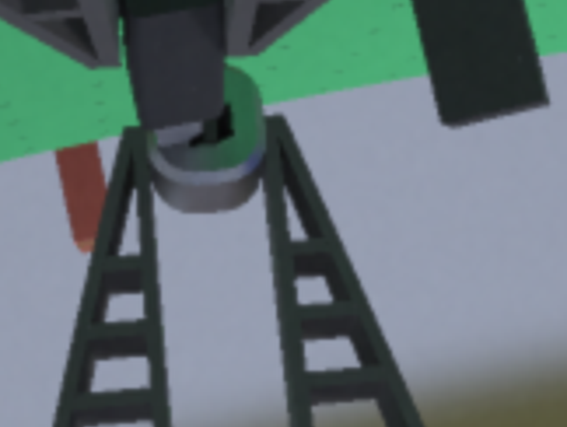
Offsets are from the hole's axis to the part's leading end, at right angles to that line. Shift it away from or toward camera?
Away
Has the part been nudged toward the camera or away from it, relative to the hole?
Toward it
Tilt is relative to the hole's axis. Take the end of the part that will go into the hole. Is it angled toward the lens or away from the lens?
Toward the lens
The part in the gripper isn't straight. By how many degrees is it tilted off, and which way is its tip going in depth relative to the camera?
2°, tip toward the camera
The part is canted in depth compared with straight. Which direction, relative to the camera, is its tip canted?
Toward the camera
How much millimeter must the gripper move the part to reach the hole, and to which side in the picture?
5.5 mm to the right
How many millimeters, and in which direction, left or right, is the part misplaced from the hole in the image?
5.5 mm, left
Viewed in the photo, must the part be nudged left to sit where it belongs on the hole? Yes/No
No
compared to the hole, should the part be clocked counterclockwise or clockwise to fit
clockwise
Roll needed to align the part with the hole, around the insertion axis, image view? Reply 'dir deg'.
cw 8
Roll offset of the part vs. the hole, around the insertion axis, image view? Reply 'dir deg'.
ccw 8
